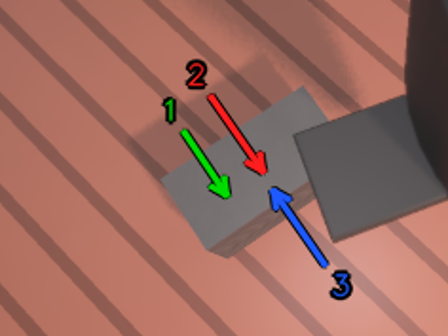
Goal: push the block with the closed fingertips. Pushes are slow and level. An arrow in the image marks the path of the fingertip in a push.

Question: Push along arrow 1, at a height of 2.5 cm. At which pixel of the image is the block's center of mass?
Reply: [264, 175]

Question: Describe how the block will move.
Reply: It slides, and turns counterclockwise by about 30° (seen from above).
